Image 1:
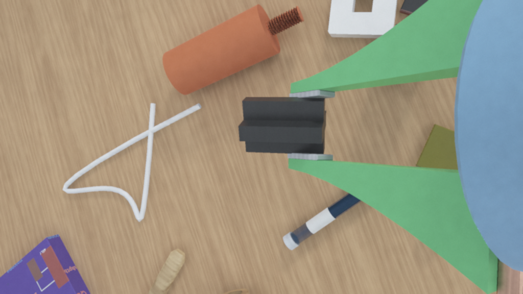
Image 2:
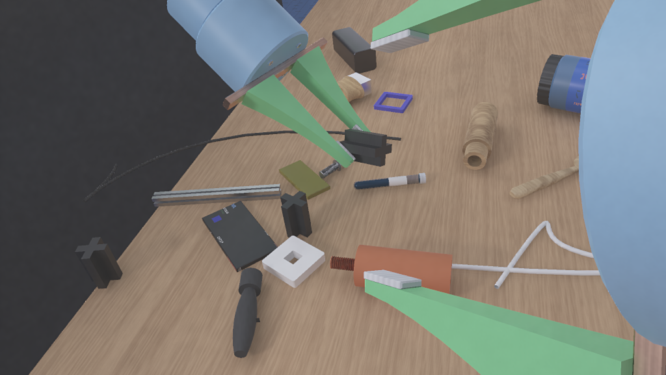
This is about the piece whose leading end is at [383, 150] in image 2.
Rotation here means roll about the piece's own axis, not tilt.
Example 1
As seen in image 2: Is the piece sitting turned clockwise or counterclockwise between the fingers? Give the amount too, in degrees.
Clockwise, 21.4 degrees
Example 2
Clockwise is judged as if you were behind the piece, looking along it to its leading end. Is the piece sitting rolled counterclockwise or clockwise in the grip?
Counterclockwise
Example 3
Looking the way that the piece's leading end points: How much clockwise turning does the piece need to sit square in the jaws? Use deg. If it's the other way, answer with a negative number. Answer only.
21.4
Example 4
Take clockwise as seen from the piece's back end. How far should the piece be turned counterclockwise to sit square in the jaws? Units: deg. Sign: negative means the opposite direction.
-21.4
